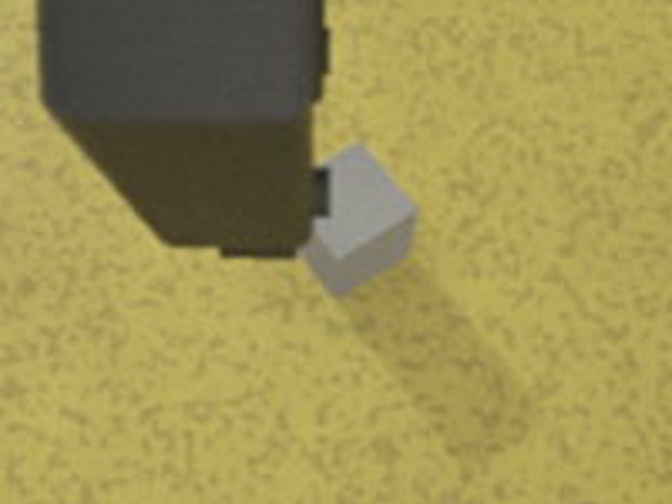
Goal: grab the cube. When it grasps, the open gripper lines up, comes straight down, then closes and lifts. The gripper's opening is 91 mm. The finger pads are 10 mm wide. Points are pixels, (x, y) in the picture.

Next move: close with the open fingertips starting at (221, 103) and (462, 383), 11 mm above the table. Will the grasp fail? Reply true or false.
false
